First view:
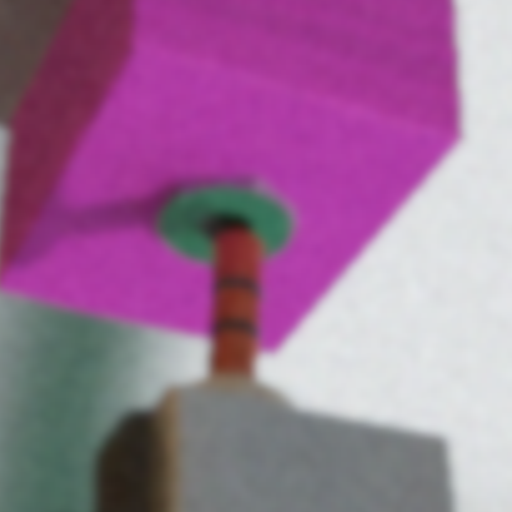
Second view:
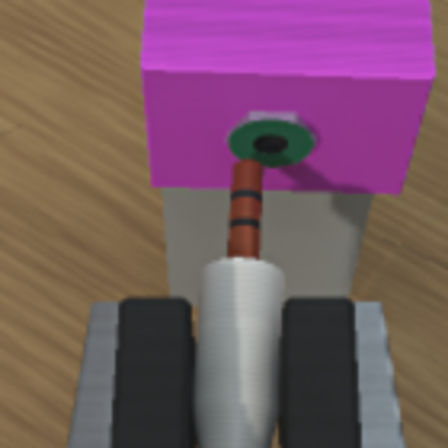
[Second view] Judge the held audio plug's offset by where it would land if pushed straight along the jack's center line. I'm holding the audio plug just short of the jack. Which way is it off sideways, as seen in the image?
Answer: Left.

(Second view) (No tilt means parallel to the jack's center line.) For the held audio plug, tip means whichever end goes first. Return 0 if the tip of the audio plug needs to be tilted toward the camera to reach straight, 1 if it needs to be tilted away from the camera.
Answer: 1
